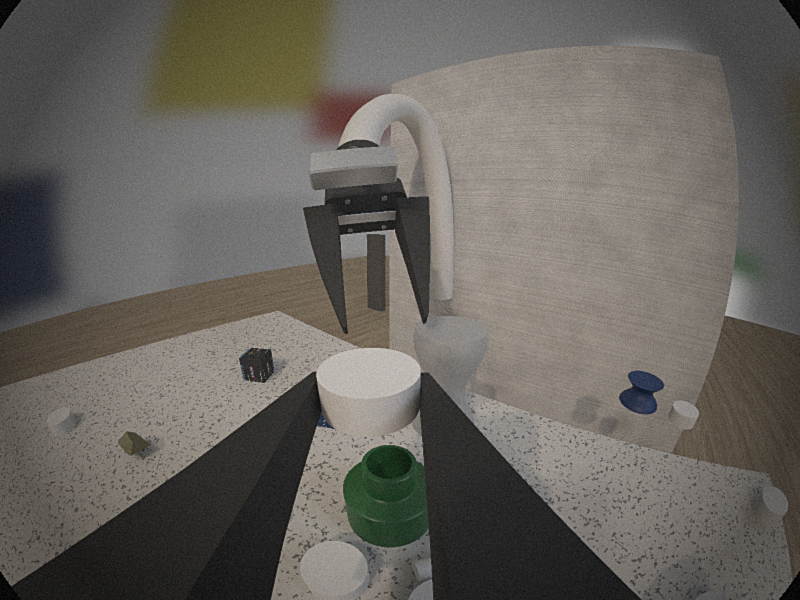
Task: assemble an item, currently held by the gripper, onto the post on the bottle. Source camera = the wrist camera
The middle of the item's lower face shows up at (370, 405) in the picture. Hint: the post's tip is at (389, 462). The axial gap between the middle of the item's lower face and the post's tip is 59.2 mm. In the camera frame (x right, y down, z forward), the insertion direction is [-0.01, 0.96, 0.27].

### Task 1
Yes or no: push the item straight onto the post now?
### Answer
No. Move the item 7.2 mm right and 27.6 mm away from the camera. Then slide it straight on.
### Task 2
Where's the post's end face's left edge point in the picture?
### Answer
(362, 462)
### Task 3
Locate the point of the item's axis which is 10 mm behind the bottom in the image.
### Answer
(369, 382)
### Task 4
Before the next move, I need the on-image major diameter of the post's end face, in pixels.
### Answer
54 px
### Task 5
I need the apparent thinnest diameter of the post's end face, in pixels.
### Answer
37 px
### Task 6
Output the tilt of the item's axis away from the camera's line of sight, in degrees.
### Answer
54 degrees
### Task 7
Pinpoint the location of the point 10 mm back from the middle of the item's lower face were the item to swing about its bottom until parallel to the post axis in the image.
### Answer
(369, 382)
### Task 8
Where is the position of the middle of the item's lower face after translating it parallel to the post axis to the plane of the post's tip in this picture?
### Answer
(376, 502)
